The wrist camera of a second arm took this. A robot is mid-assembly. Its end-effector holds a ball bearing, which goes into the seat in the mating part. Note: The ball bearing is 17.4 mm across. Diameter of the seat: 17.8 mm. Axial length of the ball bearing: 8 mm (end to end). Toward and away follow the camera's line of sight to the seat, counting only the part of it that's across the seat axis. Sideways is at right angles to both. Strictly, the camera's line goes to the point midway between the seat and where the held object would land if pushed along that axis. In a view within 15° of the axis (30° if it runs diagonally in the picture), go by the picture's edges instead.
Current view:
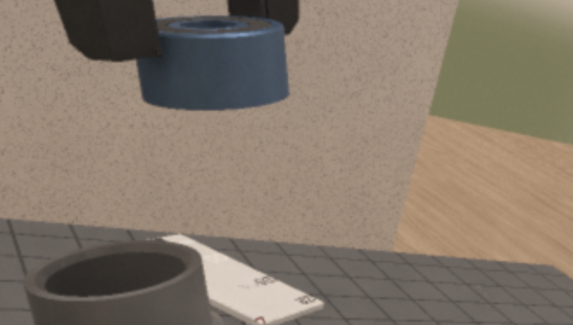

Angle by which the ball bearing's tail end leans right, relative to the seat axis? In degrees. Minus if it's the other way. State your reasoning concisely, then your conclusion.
Leading end at [217, 95]
10 mm back along its center line: [206, 8]
If it were straight, that would be at [204, 8]
The difference has a component of 1.4 px right
At about 8.85 px/mm, that's 1.4 / 8.85 = 0.2 mm
Its tail end leans asin(0.2 / 10) = 1° that way, so its leading end points left
Final answer: +1

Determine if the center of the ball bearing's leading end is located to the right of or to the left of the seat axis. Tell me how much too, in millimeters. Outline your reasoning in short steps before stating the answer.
Leading end at [217, 95], seat at [115, 267]
Gap along the axis ≈ 22.7 mm
Pushed straight in, it lands at [242, 266]
Its miss has a component of 125.4 px right
Scale that way ≈ 7.85 px/mm
Offset = 125.4 / 7.85 = 16.0 mm
Final answer: Right, 16.0 mm
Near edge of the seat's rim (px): [115, 291]
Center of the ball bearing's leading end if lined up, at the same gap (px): [77, 95]
